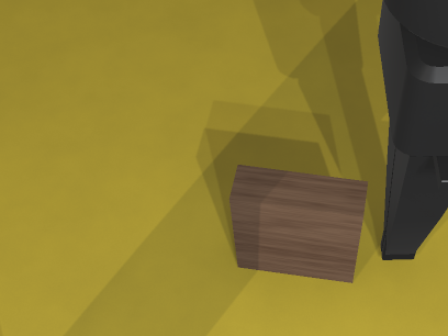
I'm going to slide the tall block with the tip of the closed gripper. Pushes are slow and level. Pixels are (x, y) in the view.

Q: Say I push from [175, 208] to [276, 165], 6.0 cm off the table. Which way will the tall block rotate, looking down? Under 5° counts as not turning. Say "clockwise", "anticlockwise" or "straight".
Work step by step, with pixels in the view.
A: In the view, it goes mostly right.
The center of mass is at [298, 227]. Projected to the push's height, it's at [299, 198].
The push's line passes above the center of mass.
Pushing right, above the center of mass, turns it clockwise.
Answer: clockwise
